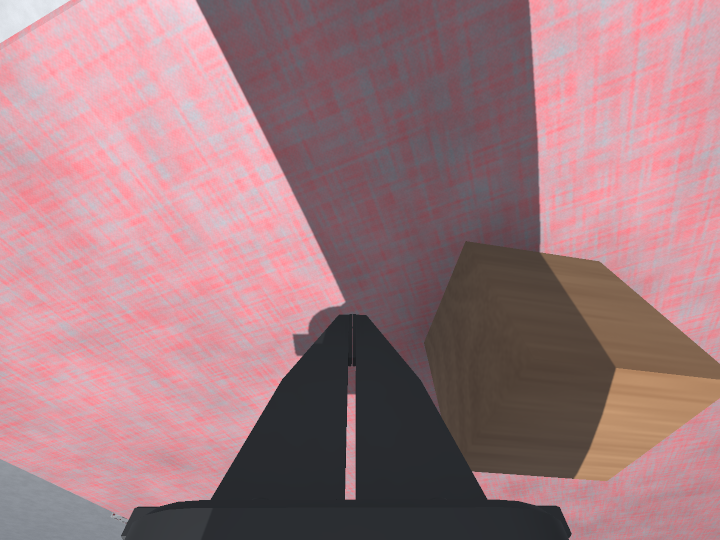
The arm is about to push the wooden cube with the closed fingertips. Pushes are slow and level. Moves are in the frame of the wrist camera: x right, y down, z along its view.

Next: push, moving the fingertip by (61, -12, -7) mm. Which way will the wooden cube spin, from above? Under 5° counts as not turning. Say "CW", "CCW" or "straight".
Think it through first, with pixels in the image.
The push goes from (352, 318) to (501, 292).
In the image, it goes mostly right.
The center of mass is at (533, 356). Projected to the push's height, it's at (521, 336).
The push's line passes above the center of mass.
Pushing right, above the center of mass, turns it clockwise.
Answer: CW

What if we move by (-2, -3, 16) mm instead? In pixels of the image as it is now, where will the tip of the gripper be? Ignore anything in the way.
(349, 306)

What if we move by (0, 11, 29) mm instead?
(353, 331)

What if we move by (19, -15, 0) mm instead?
(397, 282)

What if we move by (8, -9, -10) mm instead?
(372, 300)

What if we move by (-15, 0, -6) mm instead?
(316, 320)

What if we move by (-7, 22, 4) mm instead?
(337, 367)

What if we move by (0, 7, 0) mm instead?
(352, 335)
